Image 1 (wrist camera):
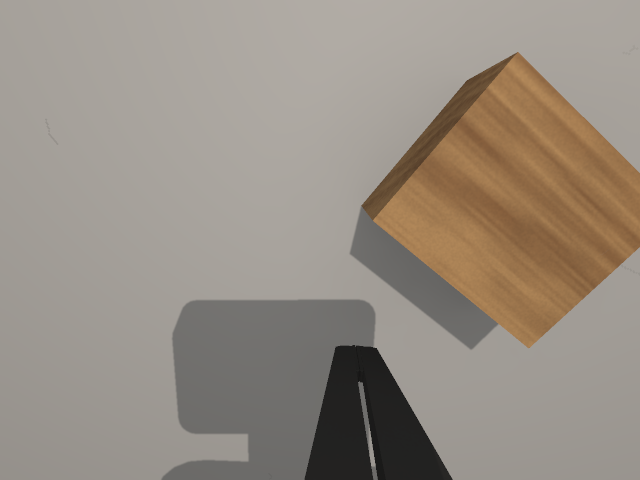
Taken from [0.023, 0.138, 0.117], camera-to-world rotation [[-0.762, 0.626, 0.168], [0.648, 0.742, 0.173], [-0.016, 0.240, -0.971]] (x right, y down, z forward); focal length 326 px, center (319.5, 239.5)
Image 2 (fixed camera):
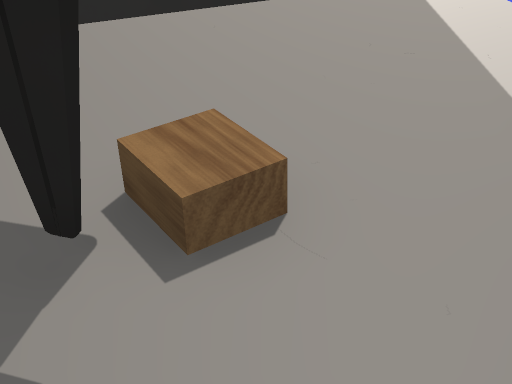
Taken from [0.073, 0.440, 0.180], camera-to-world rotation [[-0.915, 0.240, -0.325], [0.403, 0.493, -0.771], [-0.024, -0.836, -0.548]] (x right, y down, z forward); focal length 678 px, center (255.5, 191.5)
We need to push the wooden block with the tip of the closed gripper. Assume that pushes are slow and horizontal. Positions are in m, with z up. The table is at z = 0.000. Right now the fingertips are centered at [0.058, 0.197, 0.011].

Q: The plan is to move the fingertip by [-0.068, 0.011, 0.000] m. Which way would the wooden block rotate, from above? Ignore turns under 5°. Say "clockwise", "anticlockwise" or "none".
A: anticlockwise

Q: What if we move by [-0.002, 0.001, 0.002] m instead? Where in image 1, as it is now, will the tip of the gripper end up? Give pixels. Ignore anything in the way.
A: [361, 352]
